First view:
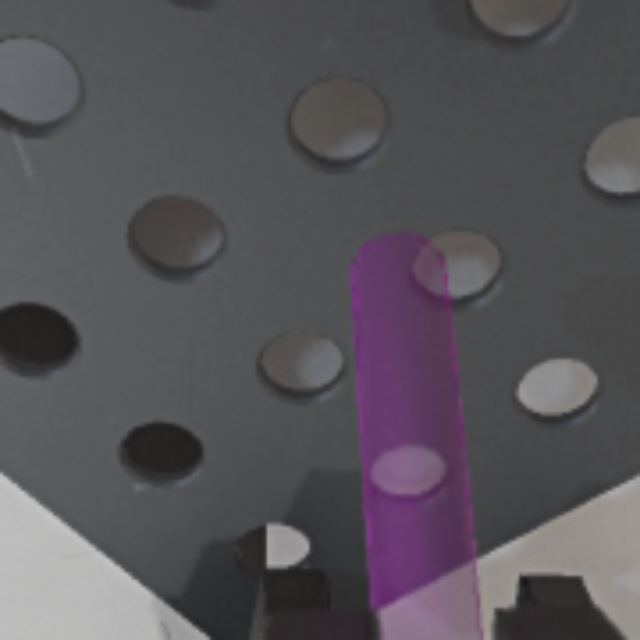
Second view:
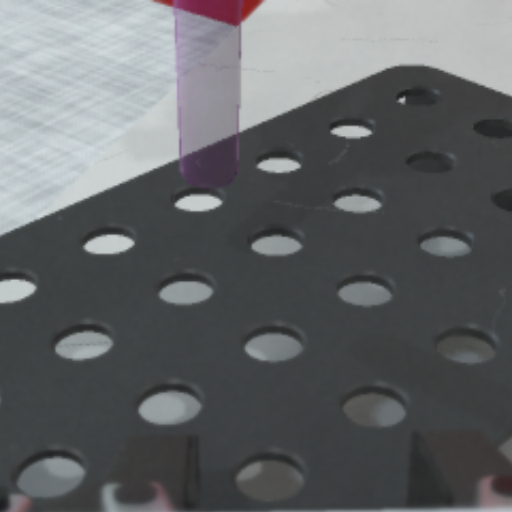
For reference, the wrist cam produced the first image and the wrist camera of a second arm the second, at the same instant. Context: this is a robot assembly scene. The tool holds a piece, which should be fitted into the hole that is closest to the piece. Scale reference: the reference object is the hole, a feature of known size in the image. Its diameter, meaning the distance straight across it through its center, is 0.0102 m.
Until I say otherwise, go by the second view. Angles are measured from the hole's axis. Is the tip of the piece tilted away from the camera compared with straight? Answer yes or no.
yes
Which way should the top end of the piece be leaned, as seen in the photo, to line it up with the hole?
Left
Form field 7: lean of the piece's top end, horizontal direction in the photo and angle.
Right, 1.6°
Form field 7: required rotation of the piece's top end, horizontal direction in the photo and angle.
Left, 1.6°
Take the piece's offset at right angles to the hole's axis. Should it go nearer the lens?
No
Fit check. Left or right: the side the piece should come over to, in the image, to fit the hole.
Left
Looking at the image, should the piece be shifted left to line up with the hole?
Yes
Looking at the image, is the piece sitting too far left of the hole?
No
